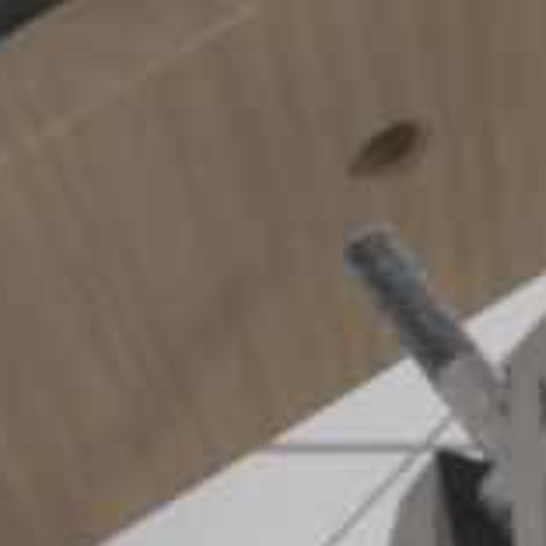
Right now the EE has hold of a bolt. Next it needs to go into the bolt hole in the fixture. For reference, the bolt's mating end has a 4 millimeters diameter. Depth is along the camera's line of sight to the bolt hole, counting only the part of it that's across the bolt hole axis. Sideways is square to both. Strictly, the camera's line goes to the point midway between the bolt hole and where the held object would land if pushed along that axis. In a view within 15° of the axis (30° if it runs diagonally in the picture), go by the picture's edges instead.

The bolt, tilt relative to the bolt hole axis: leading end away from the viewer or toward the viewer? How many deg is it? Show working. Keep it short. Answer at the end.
If it were straight, the bolt would be seen about 63° from end-on
It's seen about 63° from end-on
Its tail end leans 63 - 63 = 0°
So: 0°

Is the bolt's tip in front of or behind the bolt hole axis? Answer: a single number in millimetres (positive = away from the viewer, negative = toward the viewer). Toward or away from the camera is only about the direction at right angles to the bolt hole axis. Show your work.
Leading end at (362, 243), bolt hole at (388, 157)
Gap along the axis ≈ 5.3 mm
Pushed straight in, it lands at (319, 186)
Its miss has a component of 17.9 px toward the viewer
Scale that way ≈ 7.04 px/mm
Offset = 17.9 / 7.04 = 2.5 mm
So: -2.5

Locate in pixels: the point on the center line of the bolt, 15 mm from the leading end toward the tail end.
(490, 413)

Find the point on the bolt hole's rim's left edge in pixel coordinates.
(354, 182)

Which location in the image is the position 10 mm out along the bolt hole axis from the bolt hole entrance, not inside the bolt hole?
(470, 263)

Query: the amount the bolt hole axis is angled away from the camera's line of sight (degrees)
62°

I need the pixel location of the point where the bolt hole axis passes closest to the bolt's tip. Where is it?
(431, 213)

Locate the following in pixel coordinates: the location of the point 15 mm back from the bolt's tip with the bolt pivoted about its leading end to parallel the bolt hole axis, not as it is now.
(490, 413)
